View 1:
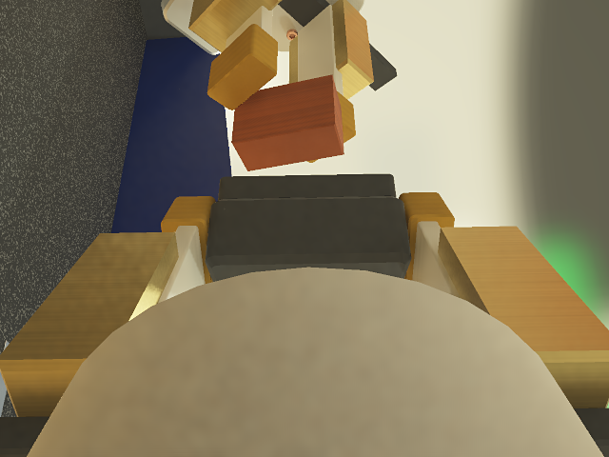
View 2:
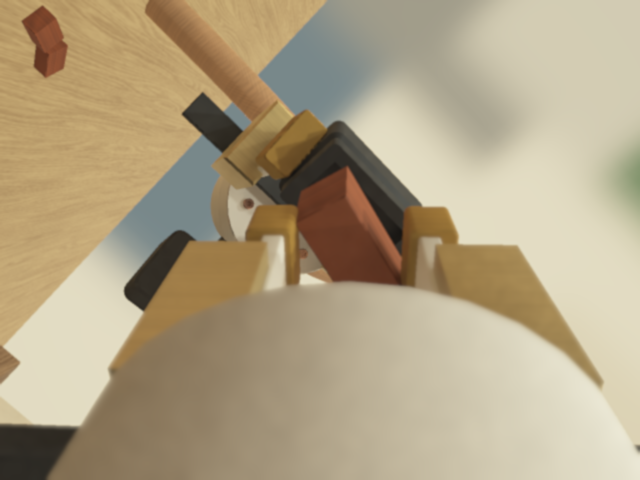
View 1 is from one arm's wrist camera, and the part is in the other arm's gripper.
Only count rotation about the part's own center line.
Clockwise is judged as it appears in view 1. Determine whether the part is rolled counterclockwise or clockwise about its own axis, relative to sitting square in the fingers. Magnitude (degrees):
Clockwise, 30°
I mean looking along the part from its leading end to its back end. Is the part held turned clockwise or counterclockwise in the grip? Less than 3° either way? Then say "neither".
Clockwise
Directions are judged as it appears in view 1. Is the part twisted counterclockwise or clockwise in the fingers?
Clockwise
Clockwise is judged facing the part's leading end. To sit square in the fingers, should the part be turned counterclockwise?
Yes
